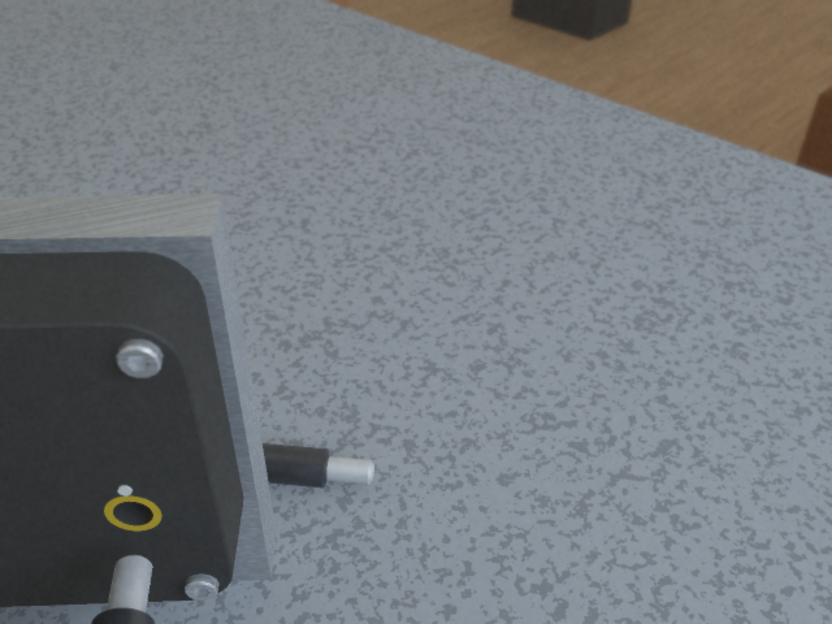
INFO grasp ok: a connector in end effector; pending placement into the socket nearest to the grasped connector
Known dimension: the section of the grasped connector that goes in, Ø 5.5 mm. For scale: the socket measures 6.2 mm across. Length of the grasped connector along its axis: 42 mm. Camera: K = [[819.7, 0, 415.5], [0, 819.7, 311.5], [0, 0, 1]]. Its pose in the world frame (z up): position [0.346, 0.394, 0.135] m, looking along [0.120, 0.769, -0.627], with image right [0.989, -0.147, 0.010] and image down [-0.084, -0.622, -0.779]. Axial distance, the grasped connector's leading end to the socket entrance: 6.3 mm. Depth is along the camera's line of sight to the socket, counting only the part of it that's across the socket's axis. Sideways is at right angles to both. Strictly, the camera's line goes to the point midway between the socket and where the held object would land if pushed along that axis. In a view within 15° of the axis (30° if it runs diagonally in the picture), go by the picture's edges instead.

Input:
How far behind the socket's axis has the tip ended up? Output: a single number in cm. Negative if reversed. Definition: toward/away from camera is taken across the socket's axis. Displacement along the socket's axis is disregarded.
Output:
0.33
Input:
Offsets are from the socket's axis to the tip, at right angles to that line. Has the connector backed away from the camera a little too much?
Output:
Yes
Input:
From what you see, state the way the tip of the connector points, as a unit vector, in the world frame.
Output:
[0.02, 1.00, -0.04]
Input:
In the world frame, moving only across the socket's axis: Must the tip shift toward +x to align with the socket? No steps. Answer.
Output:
No
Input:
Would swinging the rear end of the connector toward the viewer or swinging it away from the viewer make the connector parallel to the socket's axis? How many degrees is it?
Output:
4° away
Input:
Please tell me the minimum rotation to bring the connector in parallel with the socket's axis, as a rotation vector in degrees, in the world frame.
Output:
[2, 0, -5]
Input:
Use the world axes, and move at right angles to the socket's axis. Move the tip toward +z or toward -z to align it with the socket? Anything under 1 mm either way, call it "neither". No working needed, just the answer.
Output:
+z
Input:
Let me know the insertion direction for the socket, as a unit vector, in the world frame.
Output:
[0.10, 0.99, 0.00]
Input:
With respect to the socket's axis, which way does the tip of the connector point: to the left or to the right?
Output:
Left
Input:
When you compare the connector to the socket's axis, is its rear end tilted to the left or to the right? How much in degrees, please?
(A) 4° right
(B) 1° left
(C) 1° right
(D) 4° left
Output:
A
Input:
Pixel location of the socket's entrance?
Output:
(133, 513)
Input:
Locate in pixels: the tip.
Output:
(134, 562)
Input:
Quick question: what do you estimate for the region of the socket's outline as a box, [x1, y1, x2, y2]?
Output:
[112, 501, 153, 525]
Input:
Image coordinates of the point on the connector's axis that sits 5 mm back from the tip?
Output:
(129, 590)
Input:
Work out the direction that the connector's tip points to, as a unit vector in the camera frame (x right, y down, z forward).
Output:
[-0.13, -0.59, 0.80]
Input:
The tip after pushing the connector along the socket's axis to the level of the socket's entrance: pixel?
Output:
(143, 528)
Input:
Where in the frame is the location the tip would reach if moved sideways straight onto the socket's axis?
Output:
(123, 547)
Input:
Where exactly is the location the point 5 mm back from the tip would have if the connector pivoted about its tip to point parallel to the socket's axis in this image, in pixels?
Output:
(127, 591)
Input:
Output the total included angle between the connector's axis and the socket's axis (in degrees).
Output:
5
